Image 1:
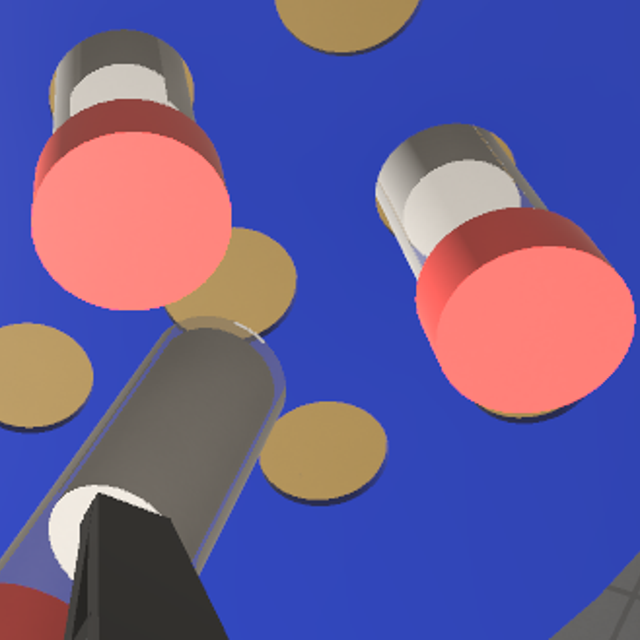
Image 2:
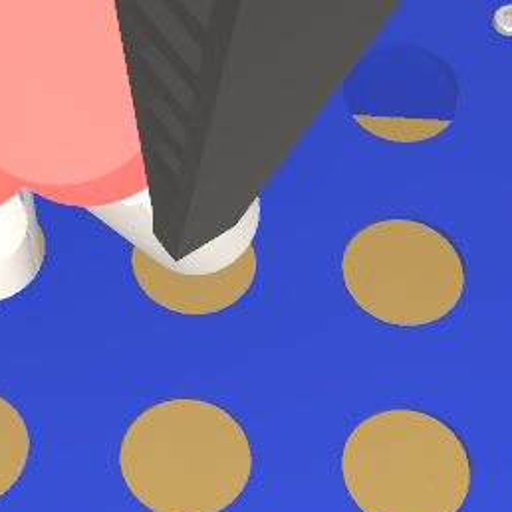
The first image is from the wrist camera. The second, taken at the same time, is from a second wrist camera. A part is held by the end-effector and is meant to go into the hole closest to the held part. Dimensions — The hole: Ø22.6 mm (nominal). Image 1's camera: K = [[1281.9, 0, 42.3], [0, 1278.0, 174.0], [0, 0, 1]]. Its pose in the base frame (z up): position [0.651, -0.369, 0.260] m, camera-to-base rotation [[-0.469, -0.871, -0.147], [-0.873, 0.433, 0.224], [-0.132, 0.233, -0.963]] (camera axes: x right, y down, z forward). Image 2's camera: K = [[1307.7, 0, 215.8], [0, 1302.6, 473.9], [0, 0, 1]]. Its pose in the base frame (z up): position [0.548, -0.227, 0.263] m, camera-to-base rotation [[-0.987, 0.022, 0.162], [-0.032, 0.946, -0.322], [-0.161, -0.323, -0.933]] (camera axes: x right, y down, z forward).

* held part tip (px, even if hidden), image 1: (219, 375)
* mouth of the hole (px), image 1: (229, 288)
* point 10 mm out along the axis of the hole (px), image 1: (235, 319)
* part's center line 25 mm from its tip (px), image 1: (164, 466)
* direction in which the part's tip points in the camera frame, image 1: [0.41, -0.36, 0.84]
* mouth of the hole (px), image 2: (194, 257)
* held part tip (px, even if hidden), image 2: (197, 212)
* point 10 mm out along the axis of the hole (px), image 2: (196, 230)
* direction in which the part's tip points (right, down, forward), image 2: [0.17, 0.00, 0.99]
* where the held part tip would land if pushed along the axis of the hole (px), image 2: (192, 278)
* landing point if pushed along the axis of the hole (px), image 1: (205, 297)

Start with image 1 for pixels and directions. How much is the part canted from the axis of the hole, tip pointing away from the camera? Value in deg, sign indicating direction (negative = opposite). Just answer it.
7

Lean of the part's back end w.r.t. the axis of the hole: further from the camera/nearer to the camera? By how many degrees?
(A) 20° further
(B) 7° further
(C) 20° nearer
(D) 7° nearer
D

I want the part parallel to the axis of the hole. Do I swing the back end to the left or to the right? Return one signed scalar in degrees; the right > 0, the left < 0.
22

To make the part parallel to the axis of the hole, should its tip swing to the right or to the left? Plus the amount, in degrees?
22° left

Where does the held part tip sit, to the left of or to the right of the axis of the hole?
left

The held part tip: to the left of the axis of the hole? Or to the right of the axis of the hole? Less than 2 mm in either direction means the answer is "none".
left
